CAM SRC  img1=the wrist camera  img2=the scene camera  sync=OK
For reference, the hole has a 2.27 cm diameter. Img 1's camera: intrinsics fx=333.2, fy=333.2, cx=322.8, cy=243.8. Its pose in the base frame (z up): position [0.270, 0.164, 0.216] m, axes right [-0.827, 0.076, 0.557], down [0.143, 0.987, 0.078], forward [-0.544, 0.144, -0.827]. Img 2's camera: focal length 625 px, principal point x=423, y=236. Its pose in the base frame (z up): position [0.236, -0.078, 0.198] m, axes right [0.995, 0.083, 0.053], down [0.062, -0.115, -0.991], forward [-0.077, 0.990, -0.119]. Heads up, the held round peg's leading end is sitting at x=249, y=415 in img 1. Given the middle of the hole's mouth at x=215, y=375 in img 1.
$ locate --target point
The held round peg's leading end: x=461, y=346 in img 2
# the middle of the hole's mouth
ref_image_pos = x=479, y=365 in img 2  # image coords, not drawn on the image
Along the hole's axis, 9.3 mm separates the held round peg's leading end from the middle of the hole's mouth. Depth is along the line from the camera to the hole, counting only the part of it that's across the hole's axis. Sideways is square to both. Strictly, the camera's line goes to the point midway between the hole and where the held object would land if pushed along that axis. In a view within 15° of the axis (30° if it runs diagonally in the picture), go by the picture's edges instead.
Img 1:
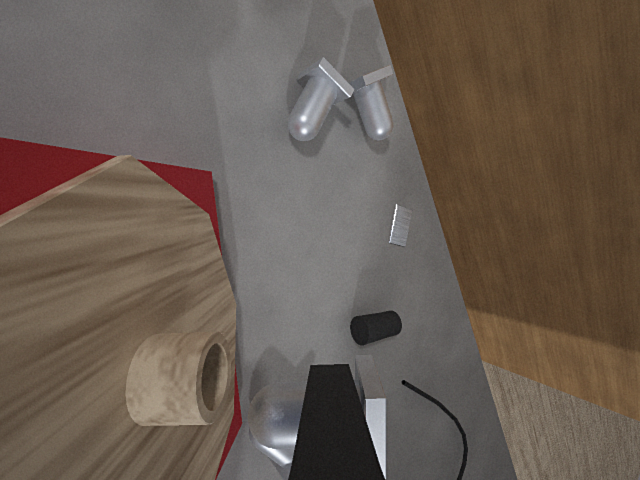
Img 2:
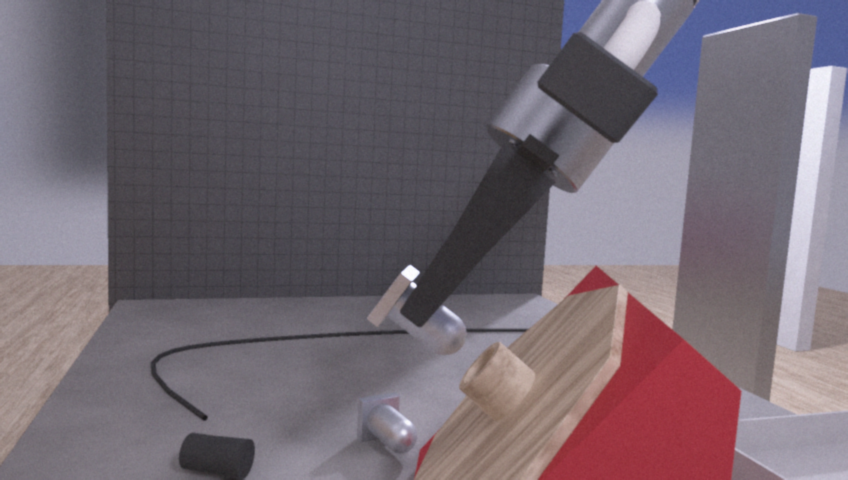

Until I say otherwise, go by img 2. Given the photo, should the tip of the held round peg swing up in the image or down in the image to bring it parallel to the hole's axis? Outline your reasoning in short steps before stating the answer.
Tip at x=461, y=346
30 mm back along its center line: x=416, y=311
If it were straight, that would be at x=419, y=308
The difference has a component of 4.2 px down in the image
At about 1.91 px/mm, that's 4.2 / 1.91 = 2.2 mm
Its rear end leans asin(2.2 / 30) = 4° that way, so its tip points up in the image
=> down
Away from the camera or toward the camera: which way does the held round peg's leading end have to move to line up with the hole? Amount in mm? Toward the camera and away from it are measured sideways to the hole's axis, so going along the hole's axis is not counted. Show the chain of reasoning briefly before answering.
Img 2: tip at x=461, y=346, hole at x=479, y=365
Img 1: tip at x=249, y=415, hole at x=215, y=375
Let g be the gap along the axis, d the offset away from img 2's camera, and s the offset downward in img 2
s ≈ -1.2 mm
In img 2 it looks 12.9 mm out along the axis: 0.98 g + 0.21 d = 12.9
In img 1 it looks 14.1 mm across the axis (down is positive): 0.73 d - 0.68 s = 14.1
Solving: g = 9.3 mm, d = 18.2 mm
=> toward, 18.2 mm
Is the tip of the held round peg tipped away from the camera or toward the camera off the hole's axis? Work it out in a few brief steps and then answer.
If it were straight, the held round peg would be seen about 80° from end-on
It's seen about 84° from end-on
Its rear end leans 84 - 80 = 4° away from the camera, so its tip points toward the camera
=> toward
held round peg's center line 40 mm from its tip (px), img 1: x=356, y=411
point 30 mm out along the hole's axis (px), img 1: x=298, y=373
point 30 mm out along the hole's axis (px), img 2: x=434, y=325
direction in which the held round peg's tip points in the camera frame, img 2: [0.80, 0.60, -0.05]
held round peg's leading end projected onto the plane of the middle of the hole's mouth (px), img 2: x=475, y=358
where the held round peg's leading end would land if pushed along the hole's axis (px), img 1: x=224, y=415
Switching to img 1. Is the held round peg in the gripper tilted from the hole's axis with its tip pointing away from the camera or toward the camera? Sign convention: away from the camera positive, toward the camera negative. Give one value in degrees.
-6
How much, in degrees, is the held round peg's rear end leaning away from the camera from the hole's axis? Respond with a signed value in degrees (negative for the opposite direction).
6
